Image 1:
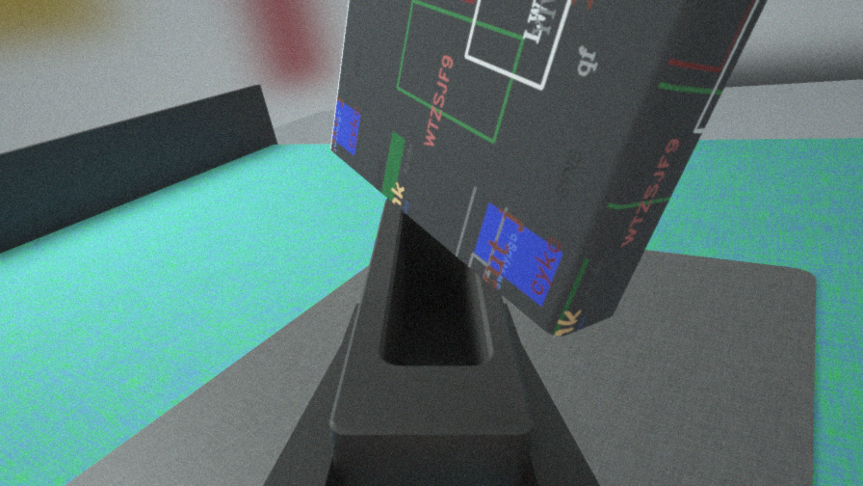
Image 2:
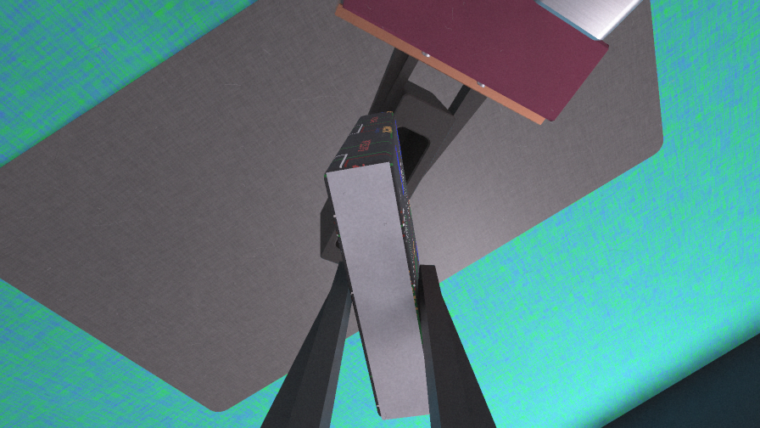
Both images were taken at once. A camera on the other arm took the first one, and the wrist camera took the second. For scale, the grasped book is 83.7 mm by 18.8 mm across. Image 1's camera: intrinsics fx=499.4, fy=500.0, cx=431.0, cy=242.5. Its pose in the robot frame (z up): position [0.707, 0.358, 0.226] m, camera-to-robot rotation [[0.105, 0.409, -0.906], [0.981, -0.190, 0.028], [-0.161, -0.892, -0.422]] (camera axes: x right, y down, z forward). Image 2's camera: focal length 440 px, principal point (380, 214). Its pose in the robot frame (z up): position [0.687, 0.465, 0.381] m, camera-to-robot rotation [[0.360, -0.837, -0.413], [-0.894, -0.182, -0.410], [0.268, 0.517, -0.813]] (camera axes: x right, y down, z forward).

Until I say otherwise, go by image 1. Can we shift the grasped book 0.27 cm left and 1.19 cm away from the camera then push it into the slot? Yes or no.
No. Tilt the grasped book's rear end 12° left and 5° away from the camera, pivoting on its leading end. Twist it 37° clockwise, as seen from its rear end. Then make that move, and guide it straight in.
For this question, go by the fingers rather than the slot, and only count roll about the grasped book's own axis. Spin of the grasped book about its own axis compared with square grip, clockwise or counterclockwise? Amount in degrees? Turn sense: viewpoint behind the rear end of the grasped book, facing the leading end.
Counterclockwise, 12°
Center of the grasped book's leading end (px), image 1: (446, 216)
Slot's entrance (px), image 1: (434, 261)
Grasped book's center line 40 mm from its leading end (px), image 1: (493, 33)
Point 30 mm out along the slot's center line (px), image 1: (435, 150)
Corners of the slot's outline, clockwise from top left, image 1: (404, 206), (464, 206), (491, 362), (381, 362)
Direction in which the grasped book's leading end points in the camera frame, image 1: [-0.21, 0.85, 0.48]
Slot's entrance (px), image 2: (379, 196)
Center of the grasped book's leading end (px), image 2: (389, 191)
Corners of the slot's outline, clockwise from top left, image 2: (398, 124), (431, 140), (363, 258), (333, 247)
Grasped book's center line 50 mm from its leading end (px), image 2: (388, 223)
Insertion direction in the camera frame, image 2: [-0.12, -0.48, 0.87]
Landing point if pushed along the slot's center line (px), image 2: (385, 177)
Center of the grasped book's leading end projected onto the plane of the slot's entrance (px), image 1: (445, 283)
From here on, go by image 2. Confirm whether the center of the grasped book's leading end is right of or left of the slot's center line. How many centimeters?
Right, 0.62 cm
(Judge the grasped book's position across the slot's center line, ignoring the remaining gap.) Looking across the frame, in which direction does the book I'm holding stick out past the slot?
To the right.
